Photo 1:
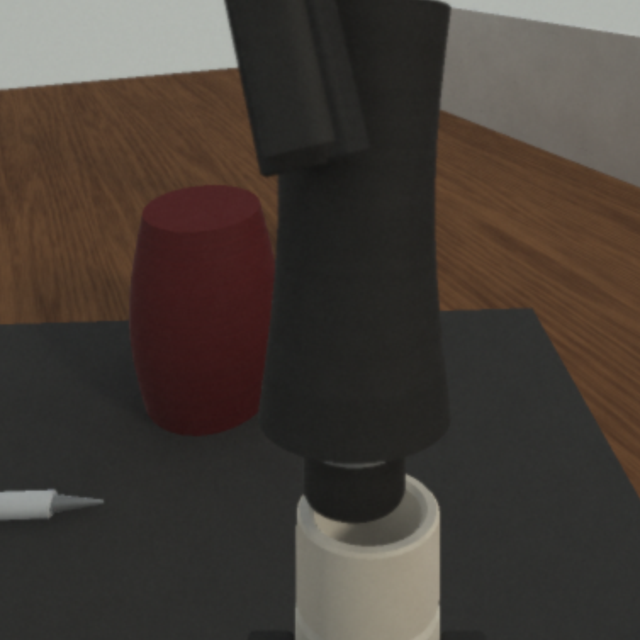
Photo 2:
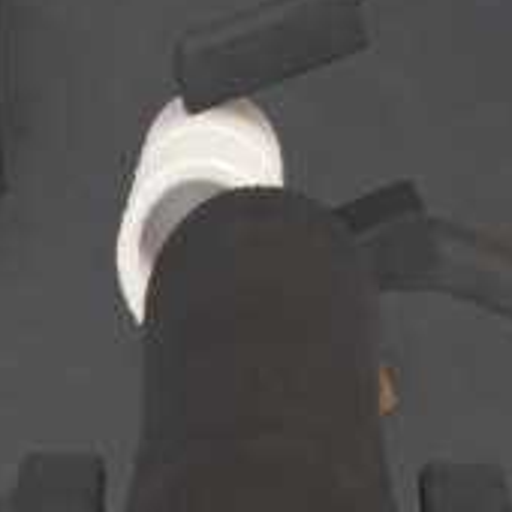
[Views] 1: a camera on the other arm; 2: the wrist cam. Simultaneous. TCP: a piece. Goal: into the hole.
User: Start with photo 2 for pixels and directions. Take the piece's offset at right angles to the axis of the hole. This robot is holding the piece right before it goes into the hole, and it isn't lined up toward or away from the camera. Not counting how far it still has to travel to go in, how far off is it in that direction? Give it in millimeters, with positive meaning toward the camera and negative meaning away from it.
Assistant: +0.9 mm
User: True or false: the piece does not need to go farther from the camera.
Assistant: False
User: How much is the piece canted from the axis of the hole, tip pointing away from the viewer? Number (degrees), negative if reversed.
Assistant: 0
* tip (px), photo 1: (354, 491)
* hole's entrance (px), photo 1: (368, 505)
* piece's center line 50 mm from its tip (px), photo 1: (357, 98)
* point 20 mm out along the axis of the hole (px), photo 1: (369, 356)
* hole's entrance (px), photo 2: (201, 256)
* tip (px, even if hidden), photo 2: (261, 276)
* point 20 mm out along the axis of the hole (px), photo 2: (190, 347)
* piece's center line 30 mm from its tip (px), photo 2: (261, 439)
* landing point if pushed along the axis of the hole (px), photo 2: (261, 252)
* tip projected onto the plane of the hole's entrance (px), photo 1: (353, 539)
